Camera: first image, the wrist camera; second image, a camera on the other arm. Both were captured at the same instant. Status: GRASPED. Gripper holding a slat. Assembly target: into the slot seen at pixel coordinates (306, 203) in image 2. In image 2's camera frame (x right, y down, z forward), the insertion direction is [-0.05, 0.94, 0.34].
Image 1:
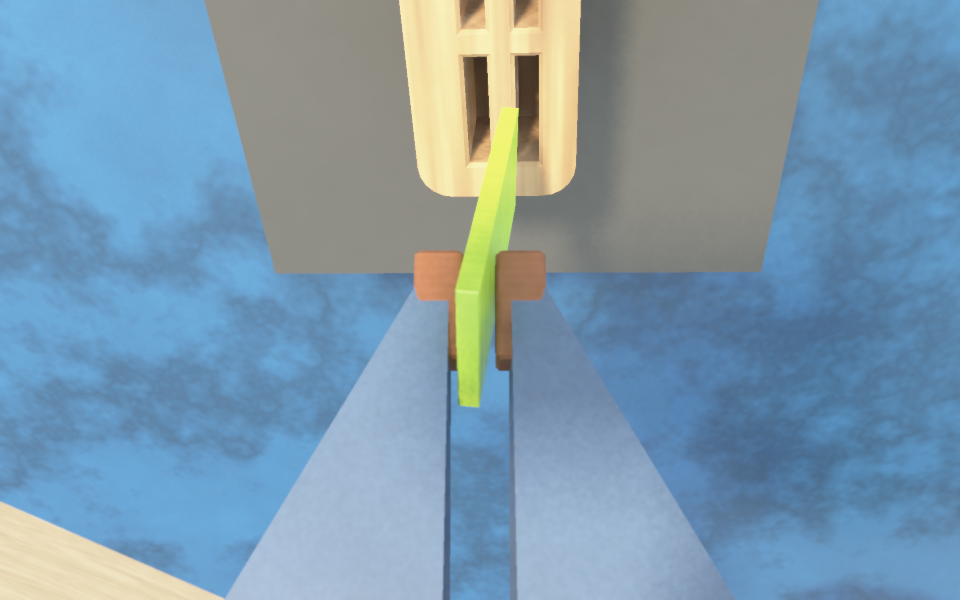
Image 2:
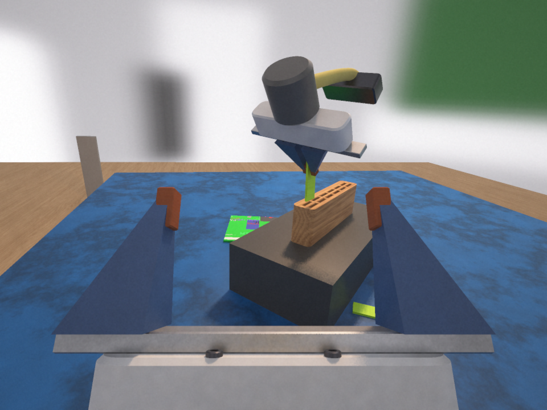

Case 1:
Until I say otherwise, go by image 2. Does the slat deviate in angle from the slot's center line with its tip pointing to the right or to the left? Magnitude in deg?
3° right
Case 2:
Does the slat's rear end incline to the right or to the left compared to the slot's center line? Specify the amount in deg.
3° left
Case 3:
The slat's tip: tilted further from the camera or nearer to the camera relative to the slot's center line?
Nearer
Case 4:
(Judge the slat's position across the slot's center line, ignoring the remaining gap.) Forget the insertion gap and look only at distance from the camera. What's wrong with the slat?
Too close to the camera.
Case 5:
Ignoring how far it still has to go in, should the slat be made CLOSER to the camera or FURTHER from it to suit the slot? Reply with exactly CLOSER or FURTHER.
FURTHER
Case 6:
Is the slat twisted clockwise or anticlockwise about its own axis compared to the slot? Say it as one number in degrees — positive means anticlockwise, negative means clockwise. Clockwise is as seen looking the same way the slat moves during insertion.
-3
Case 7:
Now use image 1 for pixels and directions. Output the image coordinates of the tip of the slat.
(508, 158)
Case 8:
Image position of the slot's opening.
(477, 113)
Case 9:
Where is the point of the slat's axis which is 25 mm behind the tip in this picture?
(492, 237)
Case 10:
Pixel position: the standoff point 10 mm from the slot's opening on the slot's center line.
(473, 139)
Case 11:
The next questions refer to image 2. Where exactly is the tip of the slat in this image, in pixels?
(309, 199)
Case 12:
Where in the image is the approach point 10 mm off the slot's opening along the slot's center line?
(307, 195)
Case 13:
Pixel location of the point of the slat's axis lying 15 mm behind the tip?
(310, 187)
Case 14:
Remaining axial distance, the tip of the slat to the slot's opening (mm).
7.2 mm
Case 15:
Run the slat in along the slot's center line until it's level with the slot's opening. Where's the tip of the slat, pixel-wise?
(309, 205)
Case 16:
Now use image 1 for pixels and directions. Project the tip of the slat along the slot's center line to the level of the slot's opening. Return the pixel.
(510, 139)
